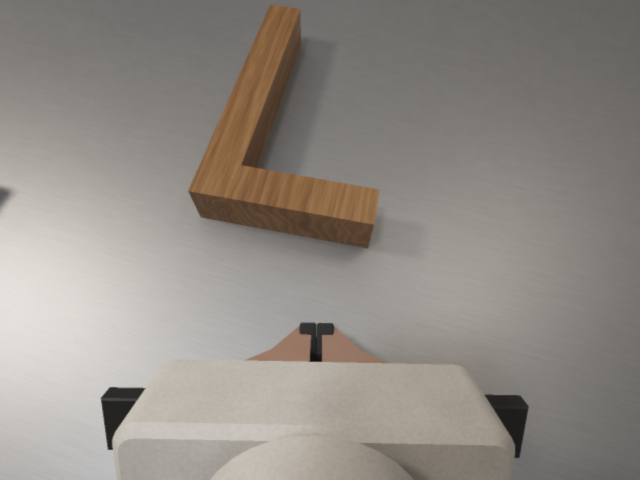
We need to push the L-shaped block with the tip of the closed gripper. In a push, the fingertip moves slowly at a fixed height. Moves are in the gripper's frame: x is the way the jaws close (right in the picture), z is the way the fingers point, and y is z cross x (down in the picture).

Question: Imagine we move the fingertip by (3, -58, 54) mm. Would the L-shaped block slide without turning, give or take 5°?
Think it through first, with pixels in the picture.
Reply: The push goes from (316, 333) to (326, 182).
In the picture, it goes mostly up.
The center of mass is at (269, 132). Projected to the push's height, it's at (270, 140).
The push's line passes right of the center of mass.
Pushing up, right of the center of mass, turns it counterclockwise.
Answer: No

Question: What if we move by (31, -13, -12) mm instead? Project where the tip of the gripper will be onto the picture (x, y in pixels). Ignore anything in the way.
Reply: (396, 319)
